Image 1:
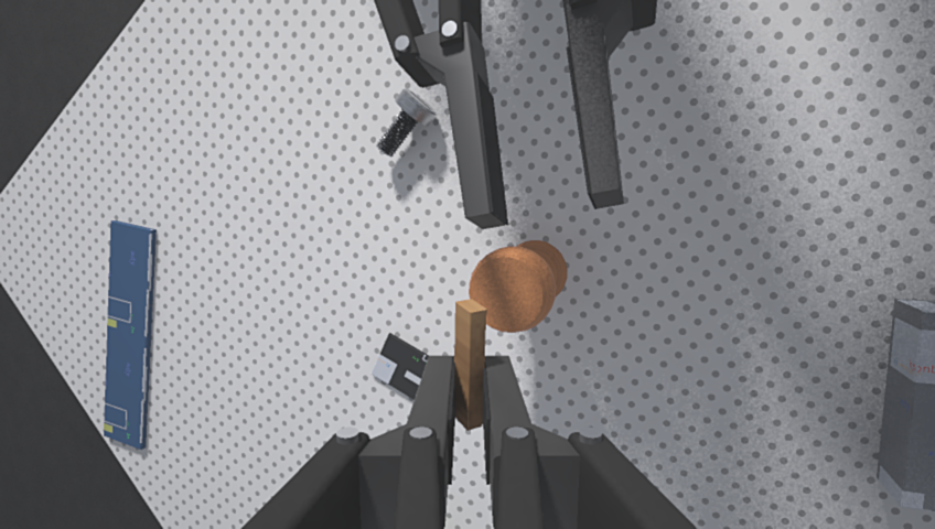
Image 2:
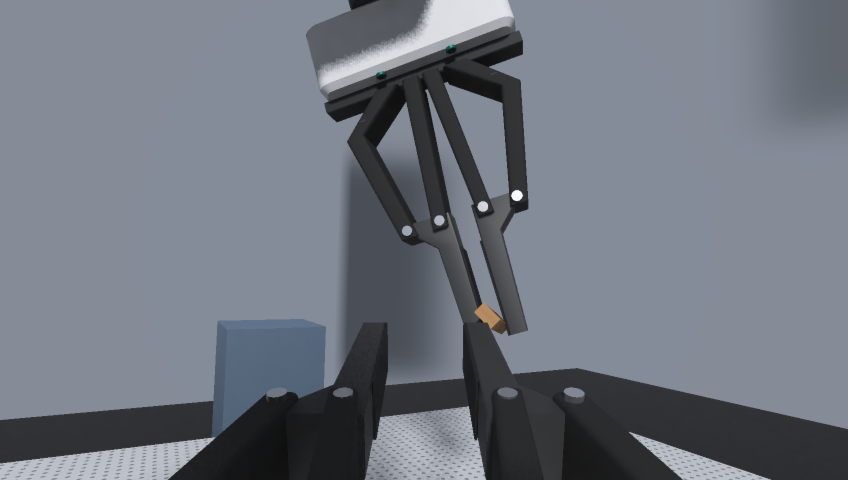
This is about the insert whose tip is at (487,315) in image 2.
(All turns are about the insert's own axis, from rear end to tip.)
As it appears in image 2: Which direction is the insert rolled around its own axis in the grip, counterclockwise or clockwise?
Counterclockwise
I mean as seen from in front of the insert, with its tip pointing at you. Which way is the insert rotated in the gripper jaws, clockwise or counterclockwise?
Counterclockwise
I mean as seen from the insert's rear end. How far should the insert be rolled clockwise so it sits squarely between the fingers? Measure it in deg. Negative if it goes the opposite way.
-28.8
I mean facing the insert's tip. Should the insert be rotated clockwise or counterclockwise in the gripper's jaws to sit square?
Clockwise
